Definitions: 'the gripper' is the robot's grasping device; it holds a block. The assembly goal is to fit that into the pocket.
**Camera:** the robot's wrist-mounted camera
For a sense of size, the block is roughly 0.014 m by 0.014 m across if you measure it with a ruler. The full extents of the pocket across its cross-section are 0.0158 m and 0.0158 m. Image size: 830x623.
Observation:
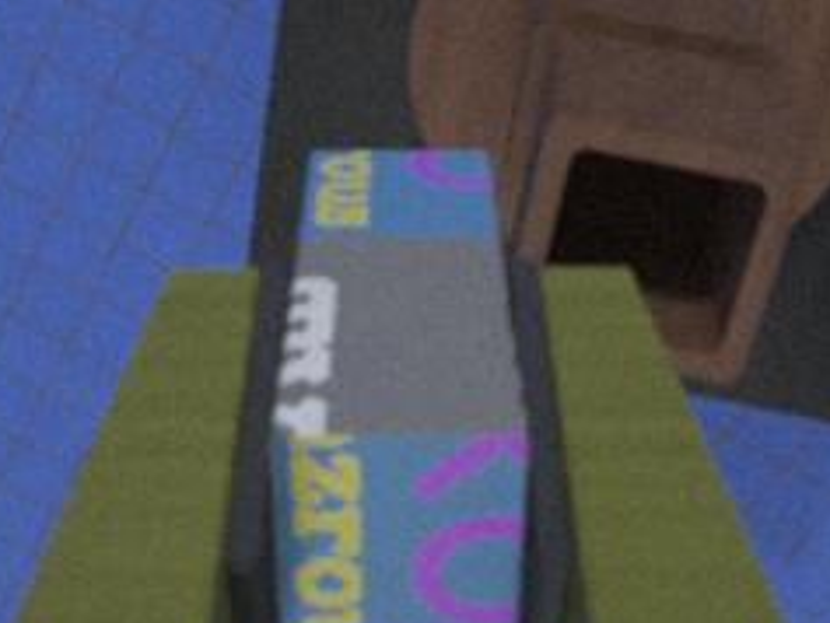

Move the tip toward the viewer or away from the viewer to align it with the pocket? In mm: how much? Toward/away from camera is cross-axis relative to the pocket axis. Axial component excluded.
0.5 mm away

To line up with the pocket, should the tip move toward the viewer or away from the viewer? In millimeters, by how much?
0.5 mm away

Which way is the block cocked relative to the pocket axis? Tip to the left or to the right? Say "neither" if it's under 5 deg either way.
Left

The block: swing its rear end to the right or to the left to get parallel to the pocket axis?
Left

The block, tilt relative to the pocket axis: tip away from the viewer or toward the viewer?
Toward

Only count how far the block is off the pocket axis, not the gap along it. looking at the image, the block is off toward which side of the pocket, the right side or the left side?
the left side

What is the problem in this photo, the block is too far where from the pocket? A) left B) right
A

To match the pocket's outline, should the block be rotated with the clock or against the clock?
with

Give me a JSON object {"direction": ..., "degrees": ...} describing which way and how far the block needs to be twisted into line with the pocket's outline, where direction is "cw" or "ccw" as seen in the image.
{"direction": "cw", "degrees": 9}

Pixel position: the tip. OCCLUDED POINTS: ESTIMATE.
(399, 229)

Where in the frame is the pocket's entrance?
(647, 254)

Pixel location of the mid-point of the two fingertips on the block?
(399, 343)

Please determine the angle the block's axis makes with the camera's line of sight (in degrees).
27

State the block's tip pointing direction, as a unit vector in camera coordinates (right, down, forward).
[0.00, -0.48, 0.88]

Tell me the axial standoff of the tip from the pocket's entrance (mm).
1.2

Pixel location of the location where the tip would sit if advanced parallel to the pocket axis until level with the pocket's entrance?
(401, 222)
